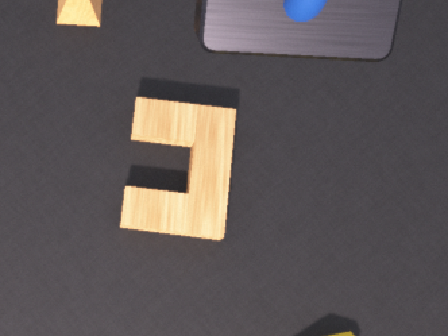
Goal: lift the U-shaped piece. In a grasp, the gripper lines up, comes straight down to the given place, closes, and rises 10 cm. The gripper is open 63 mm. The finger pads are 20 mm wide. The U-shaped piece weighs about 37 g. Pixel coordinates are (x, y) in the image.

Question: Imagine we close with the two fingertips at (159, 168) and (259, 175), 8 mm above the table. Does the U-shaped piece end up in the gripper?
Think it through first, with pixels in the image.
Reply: Way in: clear.
The fingers overlap it by 8 mm from their tips.
Width at the pads: 24 mm
Once gripped, the pads press on it head-on.
Weight: about 37 g
Center of mass: (184, 169), 17 mm horizontally from the middle of where it's gripped
The pads can hold that.
Answer: Yes
